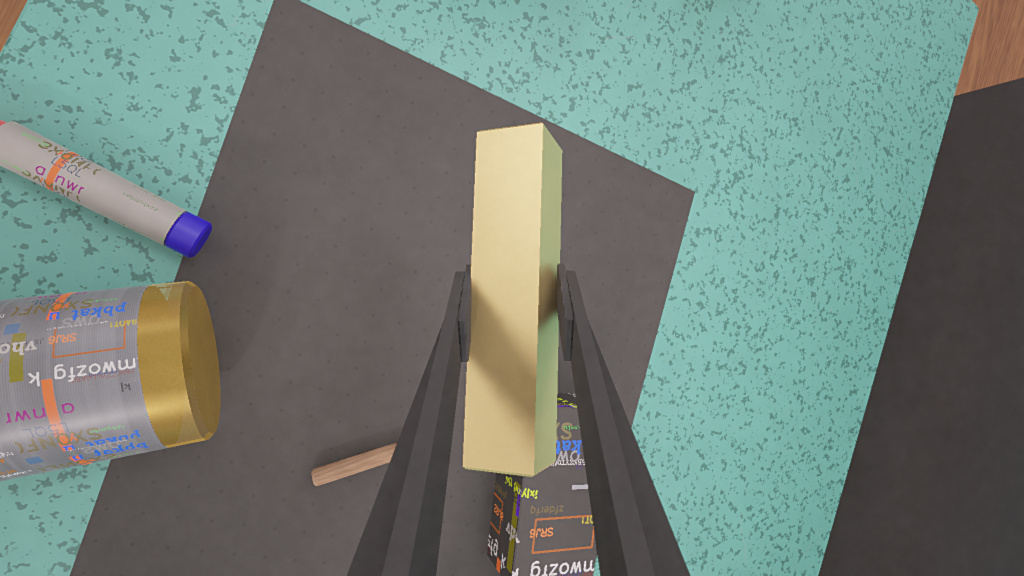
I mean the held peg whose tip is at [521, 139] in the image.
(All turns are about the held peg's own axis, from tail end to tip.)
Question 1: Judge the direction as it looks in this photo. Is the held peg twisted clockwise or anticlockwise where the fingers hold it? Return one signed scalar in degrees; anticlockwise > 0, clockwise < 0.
20

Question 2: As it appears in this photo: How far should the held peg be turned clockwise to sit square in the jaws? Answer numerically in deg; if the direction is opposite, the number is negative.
20

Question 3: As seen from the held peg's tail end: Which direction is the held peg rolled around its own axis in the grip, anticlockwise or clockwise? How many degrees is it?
20° anticlockwise

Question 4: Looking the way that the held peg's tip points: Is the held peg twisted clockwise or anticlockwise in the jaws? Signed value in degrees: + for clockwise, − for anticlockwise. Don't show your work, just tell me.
-20
